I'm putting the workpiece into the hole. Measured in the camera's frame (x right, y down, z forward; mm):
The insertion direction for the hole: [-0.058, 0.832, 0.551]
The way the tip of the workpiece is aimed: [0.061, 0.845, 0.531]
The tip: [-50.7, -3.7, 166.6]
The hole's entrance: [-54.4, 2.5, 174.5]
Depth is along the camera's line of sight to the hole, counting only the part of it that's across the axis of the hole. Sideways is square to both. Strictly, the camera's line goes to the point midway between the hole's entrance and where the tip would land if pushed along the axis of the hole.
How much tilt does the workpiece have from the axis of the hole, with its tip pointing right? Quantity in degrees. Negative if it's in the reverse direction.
6
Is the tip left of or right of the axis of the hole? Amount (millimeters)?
right, 2.0 mm
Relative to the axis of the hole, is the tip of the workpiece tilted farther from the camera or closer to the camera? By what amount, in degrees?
closer, 3°
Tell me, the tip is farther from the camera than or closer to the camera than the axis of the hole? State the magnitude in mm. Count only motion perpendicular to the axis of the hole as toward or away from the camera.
closer, 4.0 mm
